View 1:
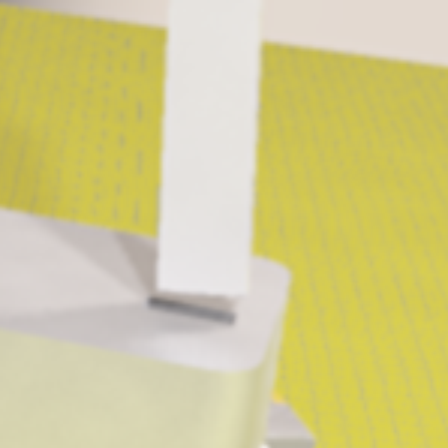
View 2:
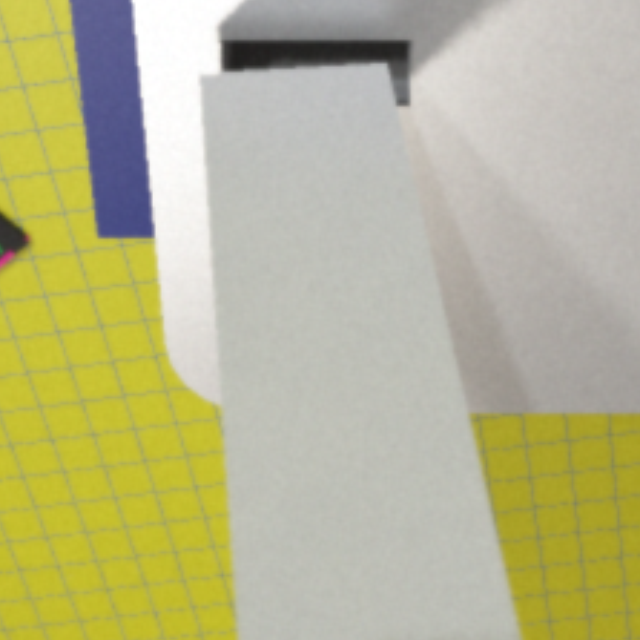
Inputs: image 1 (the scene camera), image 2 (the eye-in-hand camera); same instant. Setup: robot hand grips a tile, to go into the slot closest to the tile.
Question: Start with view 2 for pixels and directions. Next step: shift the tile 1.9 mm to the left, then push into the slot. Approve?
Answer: No. That move goes the wrong way. Tilt the tile's back end 6.3° to the left, pivoting on its leading end. Move the tile 1.9 mm to the right. Then slide it straight in.

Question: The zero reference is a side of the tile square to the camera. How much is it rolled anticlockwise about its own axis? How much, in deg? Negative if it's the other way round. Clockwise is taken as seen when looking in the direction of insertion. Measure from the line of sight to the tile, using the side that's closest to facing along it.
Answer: -5.6
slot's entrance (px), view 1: [190, 310]
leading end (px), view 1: [203, 290]
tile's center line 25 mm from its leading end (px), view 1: [209, 153]
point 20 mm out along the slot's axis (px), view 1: [206, 204]
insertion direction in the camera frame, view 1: [-0.14, 0.97, 0.17]
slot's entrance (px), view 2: [316, 73]
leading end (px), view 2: [293, 97]
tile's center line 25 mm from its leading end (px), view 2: [319, 270]
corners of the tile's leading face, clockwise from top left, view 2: [197, 72], [386, 61], [386, 121], [202, 132]
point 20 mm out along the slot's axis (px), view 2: [311, 195]
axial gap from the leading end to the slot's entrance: 4.2 mm
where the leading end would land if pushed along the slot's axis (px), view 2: [295, 74]
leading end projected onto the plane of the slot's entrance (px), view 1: [200, 312]
